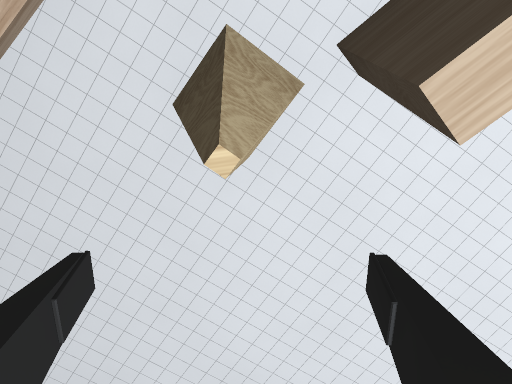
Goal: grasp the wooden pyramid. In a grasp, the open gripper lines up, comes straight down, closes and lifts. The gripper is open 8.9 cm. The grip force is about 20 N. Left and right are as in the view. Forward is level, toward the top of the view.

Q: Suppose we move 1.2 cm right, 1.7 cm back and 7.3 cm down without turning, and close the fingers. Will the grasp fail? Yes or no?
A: Yes

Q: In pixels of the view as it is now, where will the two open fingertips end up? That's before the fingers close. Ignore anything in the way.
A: (173, 220) and (357, 221)
